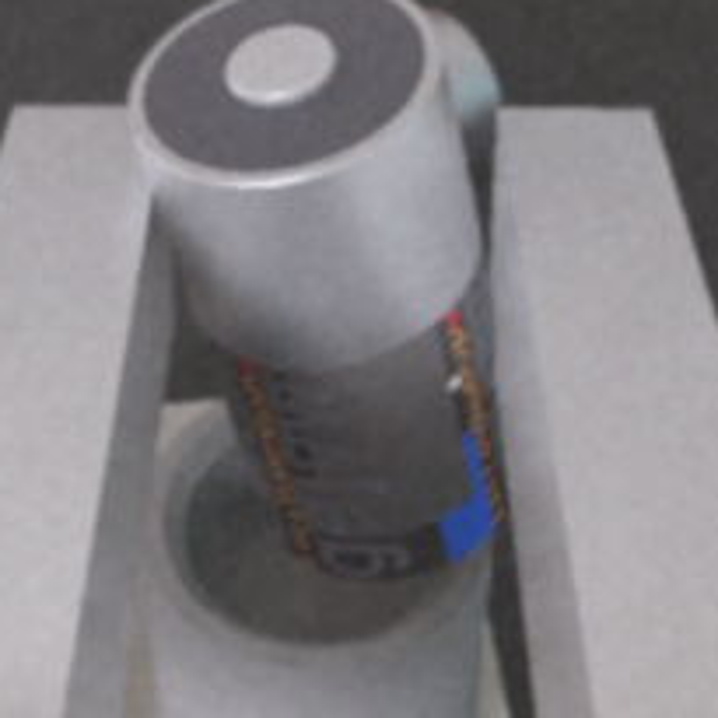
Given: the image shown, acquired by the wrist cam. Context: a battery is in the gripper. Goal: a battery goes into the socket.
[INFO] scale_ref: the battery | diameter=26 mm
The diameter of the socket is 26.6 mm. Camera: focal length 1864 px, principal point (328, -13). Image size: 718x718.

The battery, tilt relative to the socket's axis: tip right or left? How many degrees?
11° right

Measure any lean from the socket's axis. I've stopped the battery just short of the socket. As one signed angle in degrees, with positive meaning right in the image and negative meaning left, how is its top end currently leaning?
-11°

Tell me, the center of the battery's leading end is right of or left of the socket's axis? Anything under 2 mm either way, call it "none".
Right

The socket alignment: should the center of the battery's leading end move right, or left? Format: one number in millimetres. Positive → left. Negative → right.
7.1

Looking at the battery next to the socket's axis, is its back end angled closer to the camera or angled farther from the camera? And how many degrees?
0°
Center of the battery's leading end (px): (390, 468)
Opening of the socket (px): (317, 512)
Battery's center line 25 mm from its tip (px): (341, 287)
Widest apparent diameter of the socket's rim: 269 px
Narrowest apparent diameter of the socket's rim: 222 px
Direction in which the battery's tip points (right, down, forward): [0.19, 0.79, 0.58]
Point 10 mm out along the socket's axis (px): (317, 446)
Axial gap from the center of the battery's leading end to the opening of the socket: 7.1 mm
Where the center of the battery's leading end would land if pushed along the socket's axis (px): (388, 515)
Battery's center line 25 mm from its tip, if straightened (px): (396, 286)
